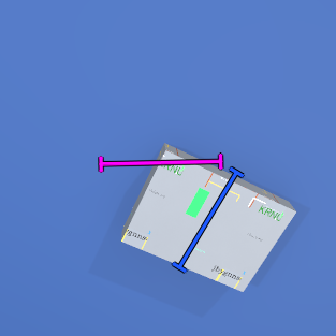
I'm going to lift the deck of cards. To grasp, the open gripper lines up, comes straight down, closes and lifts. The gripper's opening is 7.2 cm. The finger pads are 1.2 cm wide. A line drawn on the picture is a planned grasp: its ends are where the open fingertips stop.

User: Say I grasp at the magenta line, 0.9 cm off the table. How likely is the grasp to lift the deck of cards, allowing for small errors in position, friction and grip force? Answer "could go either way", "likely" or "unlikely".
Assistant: unlikely
